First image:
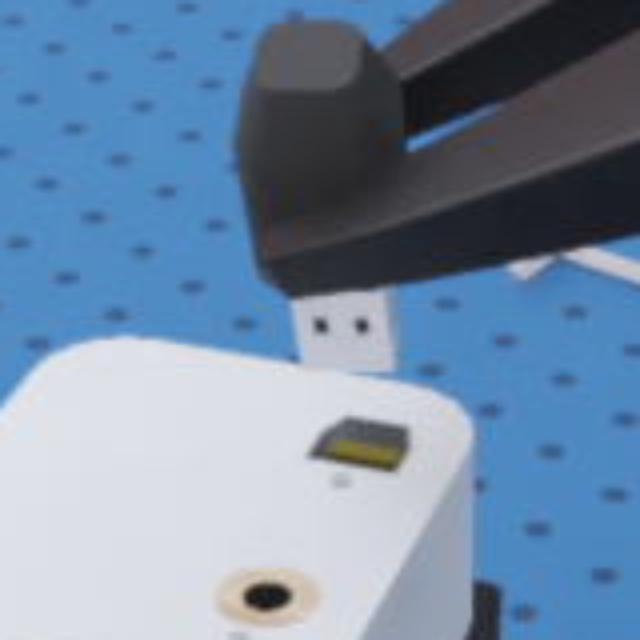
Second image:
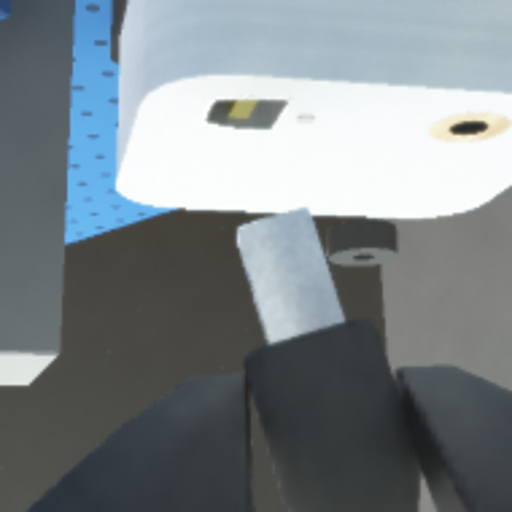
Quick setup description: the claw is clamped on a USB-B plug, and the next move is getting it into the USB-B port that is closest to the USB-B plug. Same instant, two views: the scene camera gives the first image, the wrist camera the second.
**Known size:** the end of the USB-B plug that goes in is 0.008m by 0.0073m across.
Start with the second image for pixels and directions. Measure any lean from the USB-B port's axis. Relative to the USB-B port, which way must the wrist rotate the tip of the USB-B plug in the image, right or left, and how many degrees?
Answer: Right, 15 degrees
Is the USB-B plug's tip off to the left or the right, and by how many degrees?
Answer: The left, 15°
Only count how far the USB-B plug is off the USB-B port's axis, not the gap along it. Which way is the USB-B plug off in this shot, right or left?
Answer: It's off to the right.
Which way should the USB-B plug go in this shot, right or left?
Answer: It should go left.
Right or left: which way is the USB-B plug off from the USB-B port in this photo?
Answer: It's off to the right.
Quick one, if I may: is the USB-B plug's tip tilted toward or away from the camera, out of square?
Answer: Toward
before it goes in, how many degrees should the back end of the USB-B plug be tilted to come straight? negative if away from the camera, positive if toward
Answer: +4°
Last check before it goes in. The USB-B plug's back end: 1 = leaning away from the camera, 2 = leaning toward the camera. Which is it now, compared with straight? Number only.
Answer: 1
